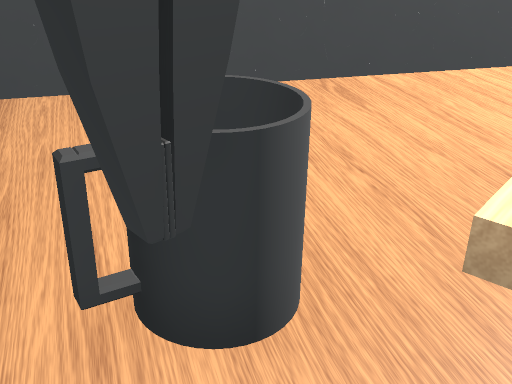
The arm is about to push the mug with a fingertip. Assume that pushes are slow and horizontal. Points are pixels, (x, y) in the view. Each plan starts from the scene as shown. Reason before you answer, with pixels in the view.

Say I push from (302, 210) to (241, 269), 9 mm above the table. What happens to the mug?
Center of mass: (205, 220)
Looking along the push, its line passes 10 mm left of the center of mass.
Pushing on the left turns it clockwise.
Answer: It slides, and turns clockwise by about 20° (seen from above).

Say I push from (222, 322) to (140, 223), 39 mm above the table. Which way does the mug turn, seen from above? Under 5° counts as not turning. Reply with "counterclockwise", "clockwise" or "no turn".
Center of mass: (205, 220)
Looking along the push, its line passes 25 mm left of the center of mass.
Pushing on the left turns it clockwise.
Answer: clockwise

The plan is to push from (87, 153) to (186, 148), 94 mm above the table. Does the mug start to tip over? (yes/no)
Center of mass: (205, 220)
The push is 94 mm up, and the edge of the base is 48 mm past the center of mass.
Tipping takes table friction over about 0.5, and most tables have less.
Answer: no
